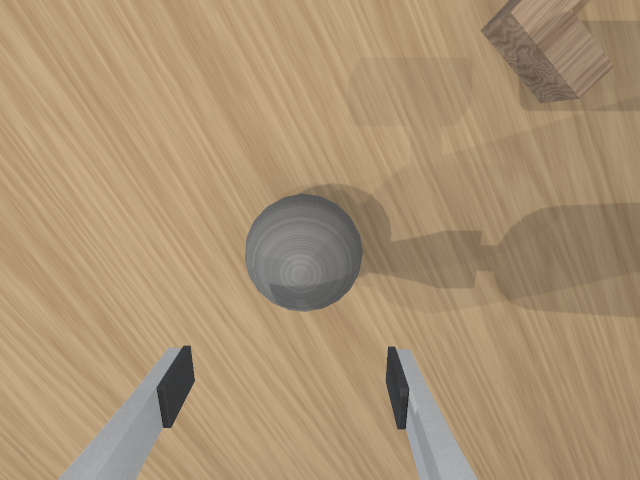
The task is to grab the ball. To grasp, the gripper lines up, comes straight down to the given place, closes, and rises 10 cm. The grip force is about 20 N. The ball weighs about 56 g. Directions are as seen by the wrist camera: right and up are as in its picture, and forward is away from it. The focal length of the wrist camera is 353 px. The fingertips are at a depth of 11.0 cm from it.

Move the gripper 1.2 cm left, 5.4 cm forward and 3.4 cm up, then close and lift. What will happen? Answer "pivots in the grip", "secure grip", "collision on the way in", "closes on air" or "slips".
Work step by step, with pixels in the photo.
Open fingertips: (209, 249) and (338, 250)
Their height above the table: 3.6 cm
Way in: a finger hits the ball at (341, 269).
Answer: collision on the way in
